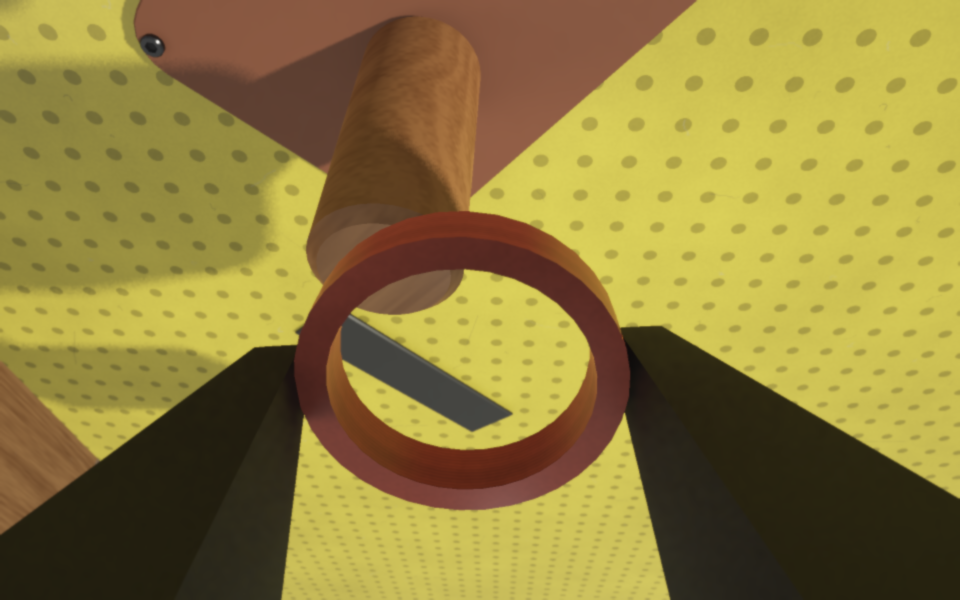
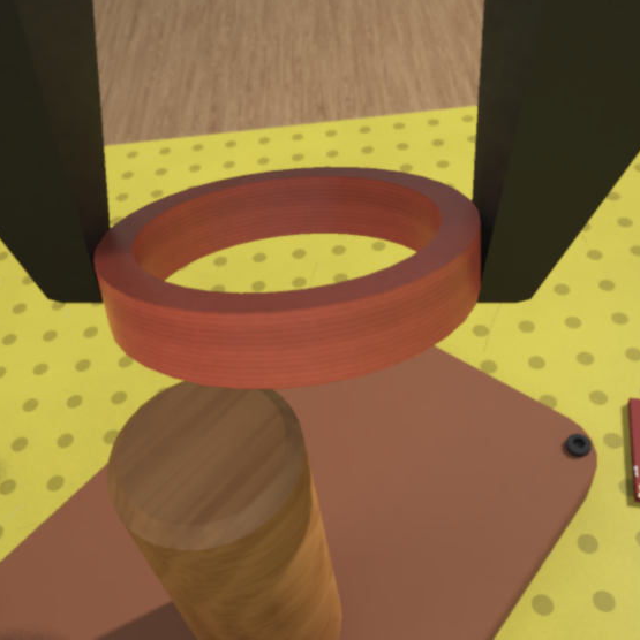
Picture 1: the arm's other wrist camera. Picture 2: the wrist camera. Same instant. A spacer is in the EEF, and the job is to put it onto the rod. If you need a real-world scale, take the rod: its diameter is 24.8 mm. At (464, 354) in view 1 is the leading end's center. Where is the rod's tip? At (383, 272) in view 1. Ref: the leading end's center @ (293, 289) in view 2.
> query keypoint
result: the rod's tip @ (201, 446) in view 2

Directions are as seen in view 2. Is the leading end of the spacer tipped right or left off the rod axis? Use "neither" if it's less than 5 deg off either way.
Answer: Left
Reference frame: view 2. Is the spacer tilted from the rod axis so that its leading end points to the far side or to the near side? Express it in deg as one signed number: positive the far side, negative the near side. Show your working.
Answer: If it were straight, the spacer would be seen about 44° from end-on
It's seen about 64° from end-on
Its tail end leans 64 - 44 = 20° to the far side, so its leading end points to the near side
Answer: -20
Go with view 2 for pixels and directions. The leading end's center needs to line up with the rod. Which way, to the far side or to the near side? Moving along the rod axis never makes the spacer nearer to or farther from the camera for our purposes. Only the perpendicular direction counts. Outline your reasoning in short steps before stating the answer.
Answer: View 2: leading end at (293, 289), rod at (201, 446)
View 1: leading end at (464, 354), rod at (383, 272)
Let g be the gap along the axis, d the offset away from view 2's camera, and s the offset to the right in view 2
s ≈ 15.1 mm
In view 2 it looks 11.4 mm out along the axis: 0.57 g + 0.81 d - 0.11 s = 11.4
In view 1 it looks 8.3 mm out along the axis: 0.75 g - 0.58 d - 0.33 s = 8.3
Solving: g = 19.5 mm, d = 2.4 mm
Answer: Near side
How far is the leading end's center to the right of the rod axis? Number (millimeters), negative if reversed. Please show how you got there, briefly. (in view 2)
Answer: Leading end at (293, 289), rod at (201, 446)
Gap along the axis ≈ 19.5 mm
Pushed straight on, it lands at (313, 394)
Its miss has a component of 122.0 px right
Scale that way ≈ 8.1 px/mm
Offset = 122.0 / 8.1 = 15.1 mm
Answer: 15.1
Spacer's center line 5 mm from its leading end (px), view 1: (462, 377)
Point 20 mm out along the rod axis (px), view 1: (363, 381)
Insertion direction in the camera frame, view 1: [0.05, -0.76, 0.65]
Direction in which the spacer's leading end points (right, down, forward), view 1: [0.03, -0.49, 0.87]
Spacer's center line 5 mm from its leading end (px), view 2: (288, 246)
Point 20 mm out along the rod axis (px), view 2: (159, 342)
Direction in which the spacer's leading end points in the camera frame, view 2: [0.09, 0.89, 0.44]
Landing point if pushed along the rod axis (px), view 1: (472, 245)
